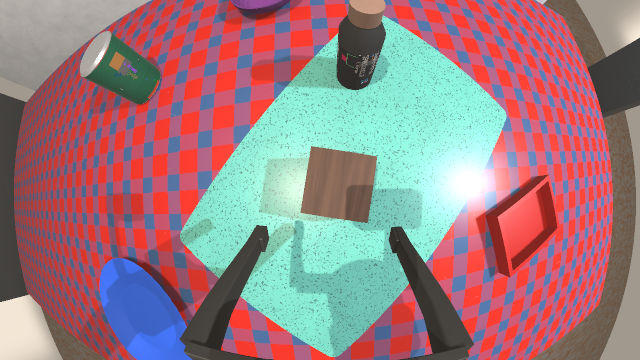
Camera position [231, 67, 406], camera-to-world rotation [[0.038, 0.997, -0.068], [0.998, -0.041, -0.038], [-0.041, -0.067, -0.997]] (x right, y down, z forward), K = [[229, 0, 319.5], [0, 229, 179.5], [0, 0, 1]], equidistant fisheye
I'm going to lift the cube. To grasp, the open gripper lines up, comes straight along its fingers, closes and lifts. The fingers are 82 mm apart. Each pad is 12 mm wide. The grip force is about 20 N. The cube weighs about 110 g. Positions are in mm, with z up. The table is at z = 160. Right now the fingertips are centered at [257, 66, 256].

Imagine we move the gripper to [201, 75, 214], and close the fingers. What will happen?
It's held firmly, and lifts cleanly.

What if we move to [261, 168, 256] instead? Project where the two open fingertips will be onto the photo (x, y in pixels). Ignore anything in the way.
[416, 231] and [502, 224]

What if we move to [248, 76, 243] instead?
[286, 216] and [398, 217]

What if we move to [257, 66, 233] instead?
[276, 227] and [382, 228]

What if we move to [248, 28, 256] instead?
[218, 219] and [333, 223]
